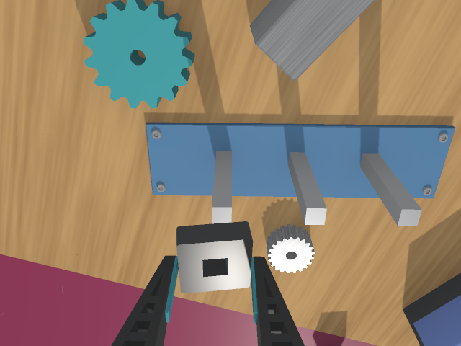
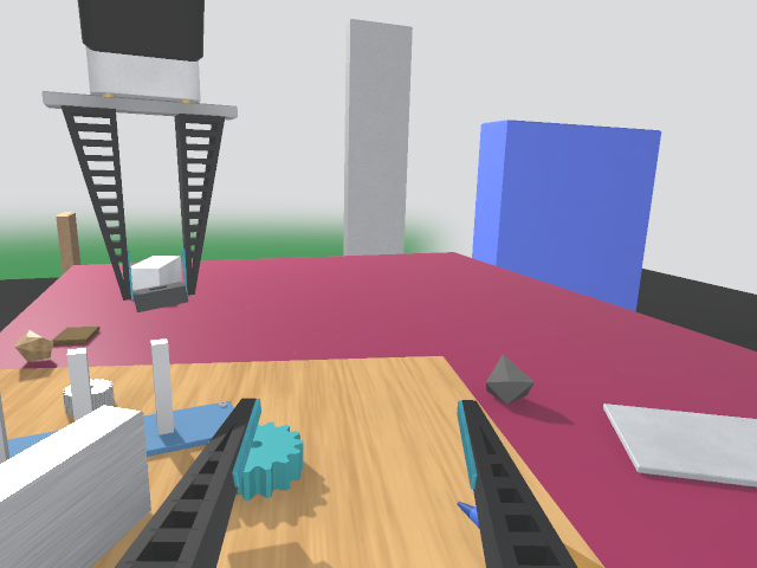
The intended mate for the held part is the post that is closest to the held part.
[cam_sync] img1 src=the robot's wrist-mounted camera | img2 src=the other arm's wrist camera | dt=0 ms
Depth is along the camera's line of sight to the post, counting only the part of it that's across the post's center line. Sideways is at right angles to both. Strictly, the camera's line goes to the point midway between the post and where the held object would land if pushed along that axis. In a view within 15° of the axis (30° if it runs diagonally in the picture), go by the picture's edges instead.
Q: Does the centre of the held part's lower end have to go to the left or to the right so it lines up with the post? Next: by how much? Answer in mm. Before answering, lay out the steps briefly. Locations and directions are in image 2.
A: Leading end at (161, 304), post at (159, 341)
Gap along the axis ≈ 21.4 mm
Pushed straight on, it lands at (164, 341)
Its miss has a component of 5.2 px to the right
Scale that way ≈ 1.95 px/mm
Offset = 5.2 / 1.95 = 2.7 mm
So: Left, 2.7 mm

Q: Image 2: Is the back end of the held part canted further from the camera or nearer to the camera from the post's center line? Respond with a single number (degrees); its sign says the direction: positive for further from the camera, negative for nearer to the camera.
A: 7
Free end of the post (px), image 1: (221, 215)
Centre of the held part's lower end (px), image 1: (213, 248)
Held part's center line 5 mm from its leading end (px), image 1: (214, 258)
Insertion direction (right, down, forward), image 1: [0.01, -0.47, 0.88]
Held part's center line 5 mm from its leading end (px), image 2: (159, 295)
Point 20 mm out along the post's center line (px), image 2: (156, 307)
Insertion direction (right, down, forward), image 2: [-0.03, 0.97, 0.22]
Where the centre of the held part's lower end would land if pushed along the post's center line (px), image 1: (215, 215)
